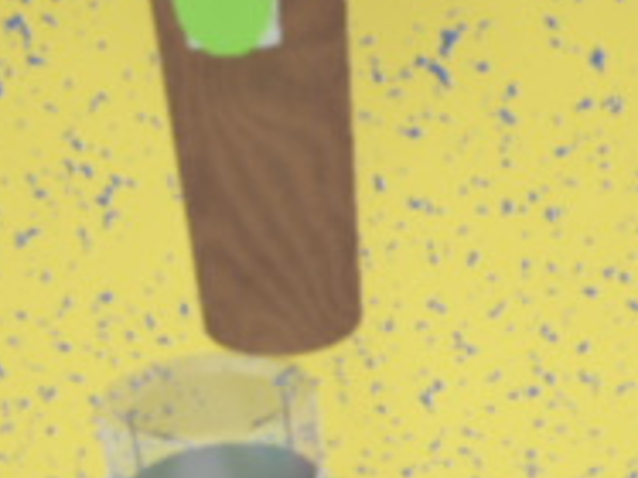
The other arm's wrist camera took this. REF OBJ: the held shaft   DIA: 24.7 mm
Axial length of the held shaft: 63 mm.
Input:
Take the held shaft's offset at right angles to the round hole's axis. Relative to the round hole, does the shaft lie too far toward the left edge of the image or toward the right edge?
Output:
It lies too far toward the right edge.

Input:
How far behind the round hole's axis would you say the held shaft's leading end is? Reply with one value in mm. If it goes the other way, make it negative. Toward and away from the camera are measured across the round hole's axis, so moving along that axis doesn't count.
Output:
1.3

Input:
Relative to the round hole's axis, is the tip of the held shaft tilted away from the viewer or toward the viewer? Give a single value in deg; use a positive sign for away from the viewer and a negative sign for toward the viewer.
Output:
7.0

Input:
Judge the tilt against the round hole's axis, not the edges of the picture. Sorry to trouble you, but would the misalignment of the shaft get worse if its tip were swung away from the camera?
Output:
Yes

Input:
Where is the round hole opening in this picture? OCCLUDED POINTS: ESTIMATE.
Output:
(205, 392)

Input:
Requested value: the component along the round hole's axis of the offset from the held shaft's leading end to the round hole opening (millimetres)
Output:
10.1

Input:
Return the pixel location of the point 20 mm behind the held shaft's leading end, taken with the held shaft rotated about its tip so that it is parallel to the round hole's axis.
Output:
(267, 181)

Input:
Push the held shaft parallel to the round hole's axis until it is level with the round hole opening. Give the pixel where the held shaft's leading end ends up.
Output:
(290, 379)
